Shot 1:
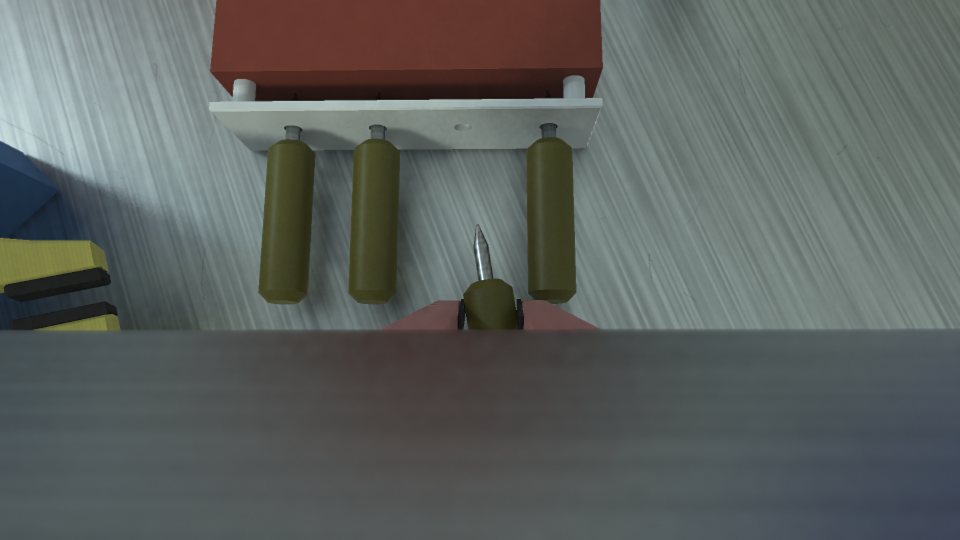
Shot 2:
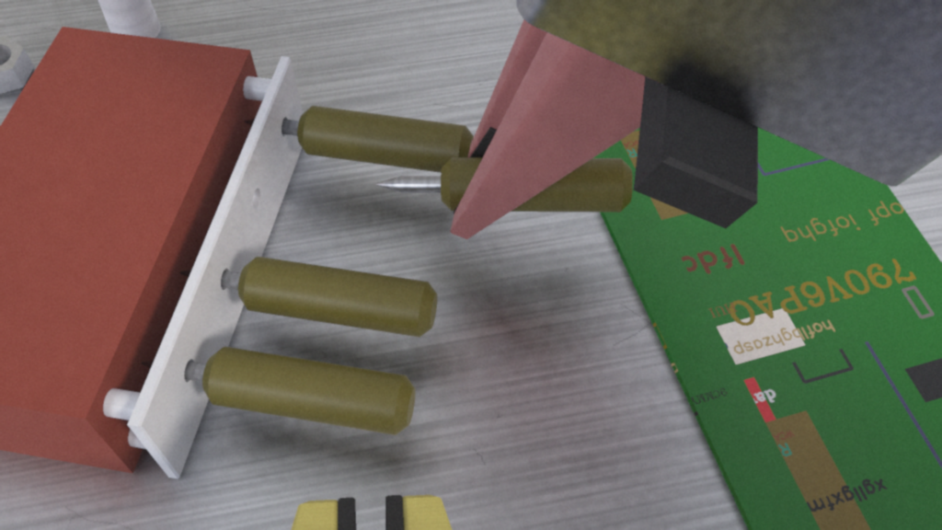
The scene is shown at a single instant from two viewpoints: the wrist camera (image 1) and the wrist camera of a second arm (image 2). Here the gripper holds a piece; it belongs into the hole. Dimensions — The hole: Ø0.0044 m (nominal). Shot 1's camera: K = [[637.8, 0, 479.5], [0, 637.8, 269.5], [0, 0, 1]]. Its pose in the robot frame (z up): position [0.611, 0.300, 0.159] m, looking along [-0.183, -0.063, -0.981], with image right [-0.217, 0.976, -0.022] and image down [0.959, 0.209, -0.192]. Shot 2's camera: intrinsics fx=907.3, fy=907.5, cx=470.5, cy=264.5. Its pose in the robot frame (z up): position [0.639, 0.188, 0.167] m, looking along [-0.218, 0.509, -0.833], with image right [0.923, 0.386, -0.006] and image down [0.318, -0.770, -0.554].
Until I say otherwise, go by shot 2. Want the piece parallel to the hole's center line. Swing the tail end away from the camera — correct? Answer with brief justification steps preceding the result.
If it were straight, the piece would be seen about 78° from end-on
It's seen about 82° from end-on
Its tail end leans 82 - 78 = 4° away from the camera, so its tip points toward the camera
So: no

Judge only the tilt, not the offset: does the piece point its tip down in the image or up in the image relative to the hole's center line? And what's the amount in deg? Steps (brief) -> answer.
Tip at (376, 184)
50 mm back along its center line: (620, 185)
If it were straight, that would be at (619, 217)
The difference has a component of 33.0 px up in the image
At about 4.97 px/mm, that's 33.0 / 4.97 = 6.6 mm
Its tail end leans asin(6.6 / 50) = 8° that way, so its tip points down in the image
So: down, 8°

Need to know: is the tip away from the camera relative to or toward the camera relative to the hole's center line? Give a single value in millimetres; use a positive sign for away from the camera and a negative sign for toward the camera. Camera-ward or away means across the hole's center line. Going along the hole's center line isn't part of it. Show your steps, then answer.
Shot 2: tip at (376, 184), hole at (256, 198)
Shot 1: tip at (477, 224), hole at (463, 127)
Let g be the gap along the axis, d the offset away from shot 2's camera, and s the offset downward in shot 2
s ≈ -6.4 mm
In shot 2 it looks 23.4 mm out along the axis: 0.94 g + 0.34 d + 0.01 s = 23.4
In shot 1 it looks 3.4 mm across the axis (right is positive): 0.63 d - 0.77 s = 3.4
Solving: g = 25.8 mm, d = -2.4 mm
So: -2.4

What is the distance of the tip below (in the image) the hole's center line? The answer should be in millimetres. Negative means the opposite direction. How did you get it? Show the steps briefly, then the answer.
Tip at (376, 184), hole at (256, 198)
Gap along the axis ≈ 25.8 mm
Pushed straight in, it lands at (256, 167)
Its miss has a component of 30.6 px up in the image
Scale that way ≈ 4.76 px/mm
Offset = 30.6 / 4.76 = 6.4 mm
So: -6.4
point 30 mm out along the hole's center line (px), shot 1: (462, 248)
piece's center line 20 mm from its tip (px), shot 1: (490, 311)
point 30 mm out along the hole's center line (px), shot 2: (394, 218)
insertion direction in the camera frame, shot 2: [-0.98, -0.14, 0.10]
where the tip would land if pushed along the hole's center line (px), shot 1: (477, 117)

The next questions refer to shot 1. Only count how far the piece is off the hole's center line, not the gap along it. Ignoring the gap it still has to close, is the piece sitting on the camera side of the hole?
Yes

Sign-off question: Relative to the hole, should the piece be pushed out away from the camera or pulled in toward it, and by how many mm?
Out away from the camera, 6.0 mm
